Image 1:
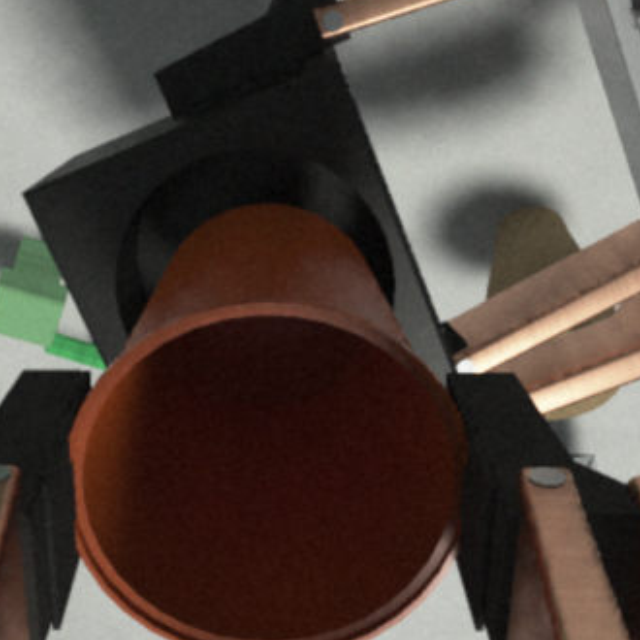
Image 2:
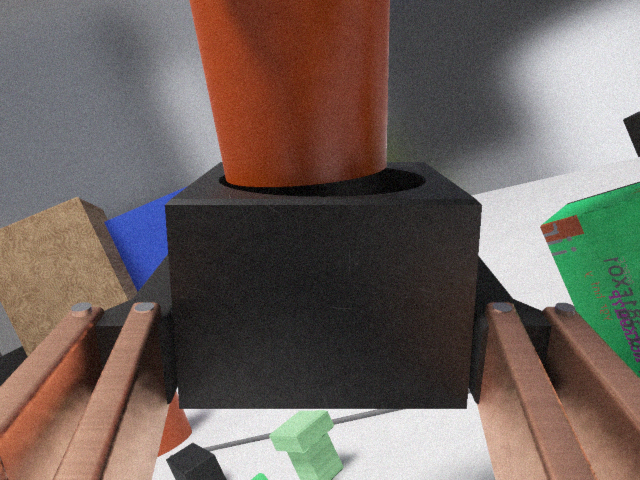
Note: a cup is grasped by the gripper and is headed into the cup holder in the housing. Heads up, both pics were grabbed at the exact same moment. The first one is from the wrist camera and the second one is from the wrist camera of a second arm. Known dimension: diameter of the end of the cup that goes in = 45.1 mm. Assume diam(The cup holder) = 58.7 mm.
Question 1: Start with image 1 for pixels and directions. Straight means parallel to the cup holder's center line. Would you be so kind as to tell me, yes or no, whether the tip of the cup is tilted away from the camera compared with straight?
No

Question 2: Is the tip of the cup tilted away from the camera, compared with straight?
No

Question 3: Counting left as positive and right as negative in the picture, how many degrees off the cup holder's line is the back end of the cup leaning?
-3°

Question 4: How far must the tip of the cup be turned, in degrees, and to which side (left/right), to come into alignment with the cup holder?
3 degrees, right

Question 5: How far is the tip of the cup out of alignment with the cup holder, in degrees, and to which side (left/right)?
3 degrees, left

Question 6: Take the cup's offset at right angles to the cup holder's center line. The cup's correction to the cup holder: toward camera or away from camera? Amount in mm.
Toward camera, 3.2 mm.

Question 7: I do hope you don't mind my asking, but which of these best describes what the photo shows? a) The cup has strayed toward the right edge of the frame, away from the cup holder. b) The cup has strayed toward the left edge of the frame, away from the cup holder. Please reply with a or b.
a

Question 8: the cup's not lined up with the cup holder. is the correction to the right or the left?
to the left
